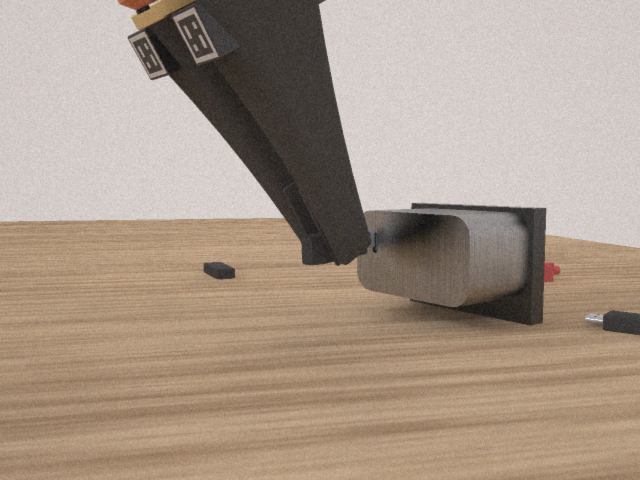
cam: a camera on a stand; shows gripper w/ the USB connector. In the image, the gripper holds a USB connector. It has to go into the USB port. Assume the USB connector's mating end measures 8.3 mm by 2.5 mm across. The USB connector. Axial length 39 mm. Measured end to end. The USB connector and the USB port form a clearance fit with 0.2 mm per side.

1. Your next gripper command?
Tilt the USB connector's rear end 5° up in the image and 9° away from the camera, pivoting on its tip. Move the USB connector 0.22 cm down in the image and 0.07 cm away from the camera. Then push it straight in.
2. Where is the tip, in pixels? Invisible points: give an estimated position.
(372, 237)
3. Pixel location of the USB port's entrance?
(374, 242)
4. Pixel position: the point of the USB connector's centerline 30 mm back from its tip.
(322, 248)
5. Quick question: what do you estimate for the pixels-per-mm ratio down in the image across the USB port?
2.4
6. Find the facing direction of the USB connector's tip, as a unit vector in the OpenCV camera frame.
[0.69, -0.14, 0.71]
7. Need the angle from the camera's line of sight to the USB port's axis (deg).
48°
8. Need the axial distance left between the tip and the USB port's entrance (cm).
0.17 cm
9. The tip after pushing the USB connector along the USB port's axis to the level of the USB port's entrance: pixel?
(375, 237)
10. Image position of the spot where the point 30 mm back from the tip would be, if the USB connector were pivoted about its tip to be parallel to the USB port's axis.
(314, 241)
